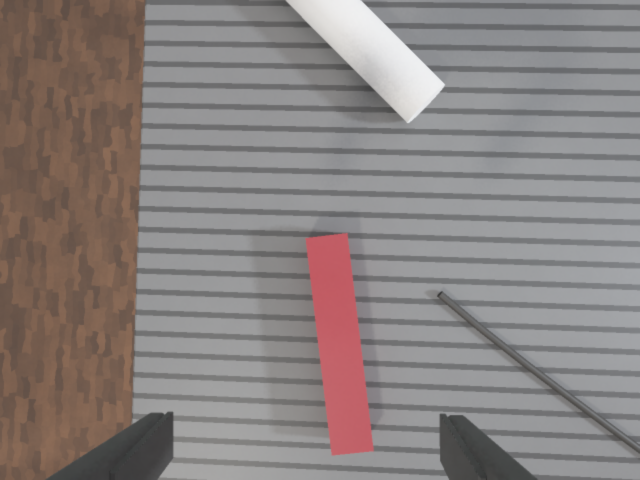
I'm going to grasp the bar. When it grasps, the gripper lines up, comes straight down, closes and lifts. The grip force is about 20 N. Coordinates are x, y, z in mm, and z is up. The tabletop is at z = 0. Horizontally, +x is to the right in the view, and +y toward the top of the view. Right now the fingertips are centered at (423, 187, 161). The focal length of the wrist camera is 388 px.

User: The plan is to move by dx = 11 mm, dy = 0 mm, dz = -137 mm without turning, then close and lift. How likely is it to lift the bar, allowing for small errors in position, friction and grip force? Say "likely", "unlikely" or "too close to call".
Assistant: too close to call

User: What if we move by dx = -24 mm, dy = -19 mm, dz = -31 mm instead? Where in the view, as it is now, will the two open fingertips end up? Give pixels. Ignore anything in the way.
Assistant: (148, 441) and (364, 444)

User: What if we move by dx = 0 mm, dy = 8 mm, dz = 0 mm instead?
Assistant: (174, 412) and (439, 414)

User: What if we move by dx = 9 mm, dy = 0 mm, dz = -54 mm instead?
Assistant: (235, 380) and (427, 381)

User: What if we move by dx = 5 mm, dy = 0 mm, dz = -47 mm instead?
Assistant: (224, 386) and (422, 387)
